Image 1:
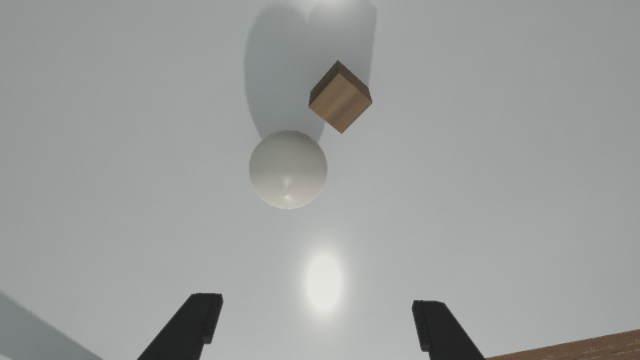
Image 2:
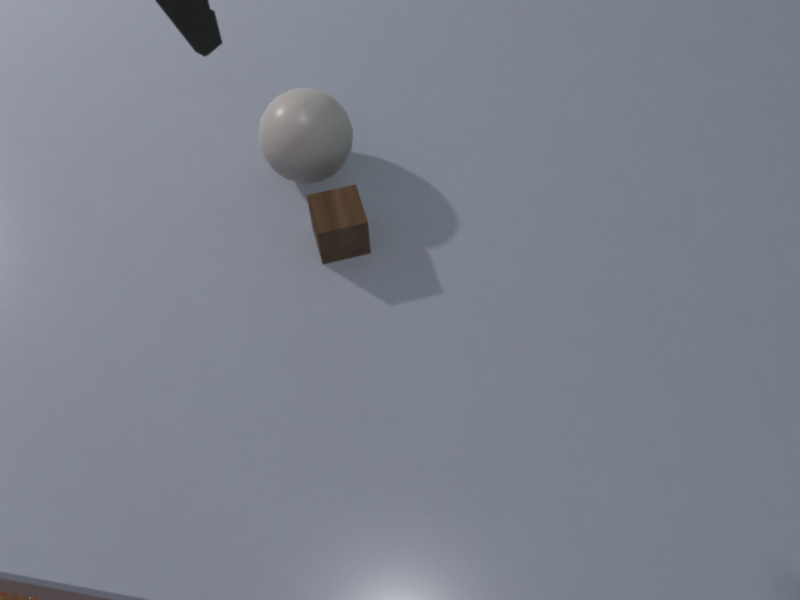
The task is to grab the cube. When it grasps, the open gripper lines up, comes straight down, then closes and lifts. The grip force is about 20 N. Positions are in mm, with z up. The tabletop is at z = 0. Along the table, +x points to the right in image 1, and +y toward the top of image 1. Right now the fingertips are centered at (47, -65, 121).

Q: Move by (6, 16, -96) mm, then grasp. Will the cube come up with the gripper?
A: No

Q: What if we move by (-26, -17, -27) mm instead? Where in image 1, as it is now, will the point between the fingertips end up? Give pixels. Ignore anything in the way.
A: (256, 269)

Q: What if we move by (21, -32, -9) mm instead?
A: (372, 332)

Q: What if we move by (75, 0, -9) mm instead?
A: (543, 281)

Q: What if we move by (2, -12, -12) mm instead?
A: (325, 293)

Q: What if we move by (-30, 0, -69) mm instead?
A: (259, 178)

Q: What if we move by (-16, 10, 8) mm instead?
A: (259, 301)

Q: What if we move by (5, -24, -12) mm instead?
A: (331, 312)
